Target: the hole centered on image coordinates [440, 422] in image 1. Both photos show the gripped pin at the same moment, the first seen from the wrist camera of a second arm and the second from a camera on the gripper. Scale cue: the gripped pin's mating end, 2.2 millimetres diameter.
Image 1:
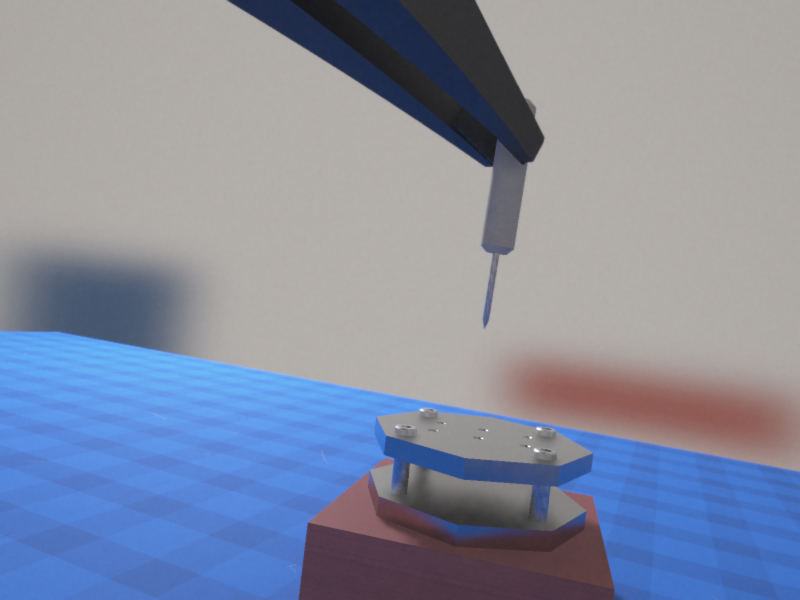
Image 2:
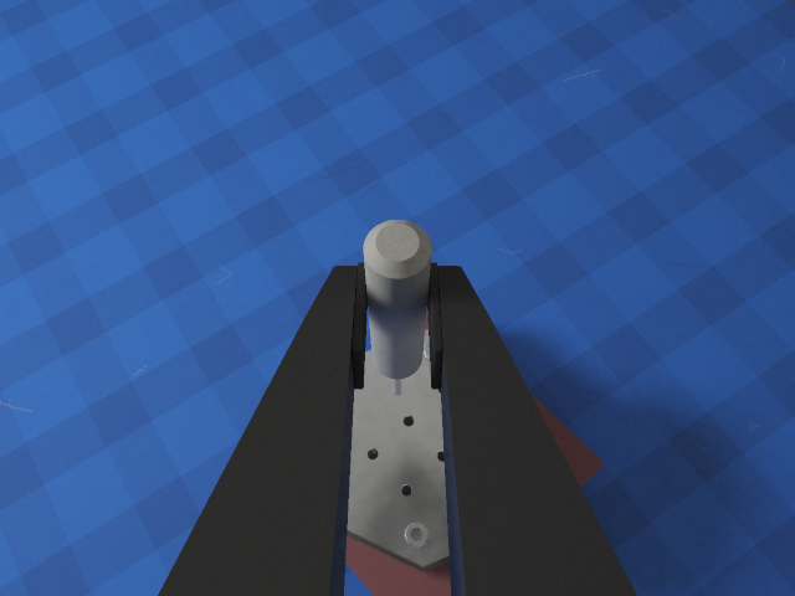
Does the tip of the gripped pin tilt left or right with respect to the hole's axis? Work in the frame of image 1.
left
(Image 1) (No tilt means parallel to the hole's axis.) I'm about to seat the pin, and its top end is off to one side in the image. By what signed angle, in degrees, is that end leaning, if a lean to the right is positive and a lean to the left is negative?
2°
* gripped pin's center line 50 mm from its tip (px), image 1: (508, 177)
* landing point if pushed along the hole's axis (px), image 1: (472, 428)
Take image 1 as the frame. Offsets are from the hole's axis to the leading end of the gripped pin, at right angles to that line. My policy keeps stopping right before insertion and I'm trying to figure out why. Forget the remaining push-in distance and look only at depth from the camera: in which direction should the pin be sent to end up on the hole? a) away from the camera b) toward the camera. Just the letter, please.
a
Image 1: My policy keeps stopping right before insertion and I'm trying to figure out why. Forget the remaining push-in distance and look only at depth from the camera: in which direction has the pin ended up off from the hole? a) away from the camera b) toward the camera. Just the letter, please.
b
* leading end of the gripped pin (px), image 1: (484, 328)
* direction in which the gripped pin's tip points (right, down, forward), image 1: [-0.15, 0.99, 0.02]
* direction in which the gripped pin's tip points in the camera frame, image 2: [0.00, 0.44, 0.90]
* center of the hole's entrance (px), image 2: (372, 453)
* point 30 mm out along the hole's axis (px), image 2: (364, 425)
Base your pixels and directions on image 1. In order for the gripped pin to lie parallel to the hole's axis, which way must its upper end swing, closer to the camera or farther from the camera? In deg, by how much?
farther, 1°
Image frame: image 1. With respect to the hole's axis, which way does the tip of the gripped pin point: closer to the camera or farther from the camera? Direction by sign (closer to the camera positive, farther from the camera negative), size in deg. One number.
-1
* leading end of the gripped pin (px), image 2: (397, 395)
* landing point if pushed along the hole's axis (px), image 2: (401, 430)
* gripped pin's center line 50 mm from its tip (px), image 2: (397, 310)
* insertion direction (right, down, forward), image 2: [0.04, 0.42, 0.90]
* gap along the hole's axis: 32.9 mm
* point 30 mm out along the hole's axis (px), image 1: (451, 333)
